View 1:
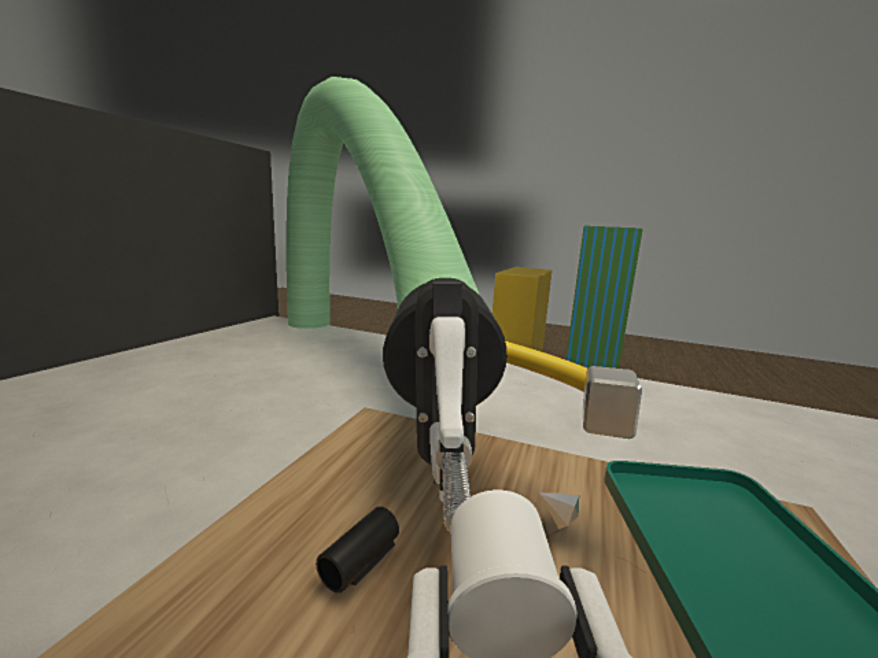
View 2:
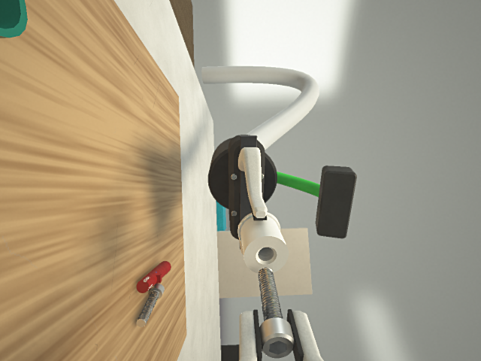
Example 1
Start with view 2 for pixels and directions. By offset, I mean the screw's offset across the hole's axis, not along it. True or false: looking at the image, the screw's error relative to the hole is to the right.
False

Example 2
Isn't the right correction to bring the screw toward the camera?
Yes

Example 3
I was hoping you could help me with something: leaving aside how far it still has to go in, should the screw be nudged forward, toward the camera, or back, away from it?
forward

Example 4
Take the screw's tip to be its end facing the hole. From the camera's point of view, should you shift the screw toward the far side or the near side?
The near side

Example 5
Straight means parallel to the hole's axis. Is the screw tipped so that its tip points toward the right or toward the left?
Its tip points toward the right.

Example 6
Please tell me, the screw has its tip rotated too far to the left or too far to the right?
Too far to the right.
